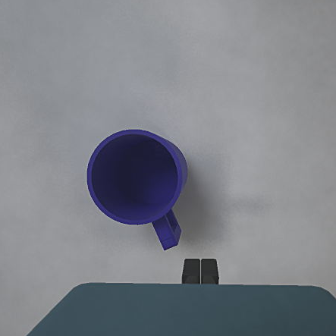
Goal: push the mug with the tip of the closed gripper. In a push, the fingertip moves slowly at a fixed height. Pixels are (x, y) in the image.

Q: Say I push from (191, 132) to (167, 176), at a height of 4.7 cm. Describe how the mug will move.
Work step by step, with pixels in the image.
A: In the image, it goes mostly down.
The center of mass is at (149, 180). Projected to the push's height, it's at (145, 181).
The push's line passes right of the center of mass.
Pushing down, right of the center of mass, turns it clockwise.
Answer: It slides, and turns clockwise by about 20° (seen from above).
